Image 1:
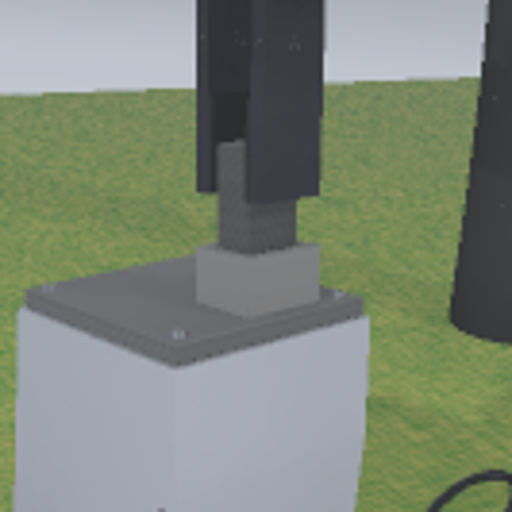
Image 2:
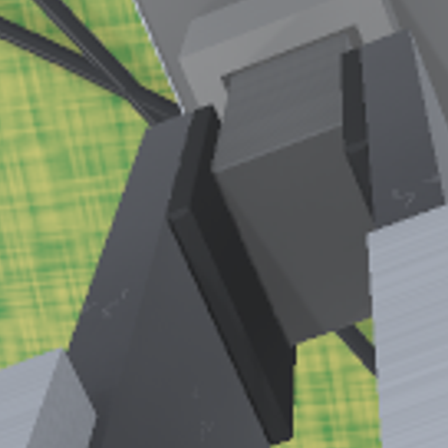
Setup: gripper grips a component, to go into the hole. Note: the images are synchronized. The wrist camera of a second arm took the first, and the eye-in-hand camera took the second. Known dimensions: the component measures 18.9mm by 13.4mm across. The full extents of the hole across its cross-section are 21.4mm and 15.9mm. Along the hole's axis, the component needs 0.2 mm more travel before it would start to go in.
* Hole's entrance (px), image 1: (258, 245)
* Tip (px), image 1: (256, 245)
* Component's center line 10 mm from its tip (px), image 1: (256, 212)
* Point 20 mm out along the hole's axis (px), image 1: (259, 178)
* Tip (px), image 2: (320, 131)
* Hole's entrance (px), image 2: (324, 137)
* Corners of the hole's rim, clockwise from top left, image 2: (219, 76), (356, 23), (425, 197), (293, 246)
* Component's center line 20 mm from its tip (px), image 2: (319, 196)
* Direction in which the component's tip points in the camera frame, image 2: [0.00, -0.31, 0.95]
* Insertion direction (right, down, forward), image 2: [-0.01, -0.31, 0.95]
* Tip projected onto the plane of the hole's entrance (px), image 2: (320, 130)
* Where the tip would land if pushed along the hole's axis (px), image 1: (256, 246)
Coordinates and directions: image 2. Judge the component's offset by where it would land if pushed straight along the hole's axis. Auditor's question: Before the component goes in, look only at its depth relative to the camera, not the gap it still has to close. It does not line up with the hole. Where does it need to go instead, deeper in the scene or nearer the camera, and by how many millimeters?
Deeper in the scene, 1 mm
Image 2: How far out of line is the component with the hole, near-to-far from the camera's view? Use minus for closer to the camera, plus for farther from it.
-1 mm
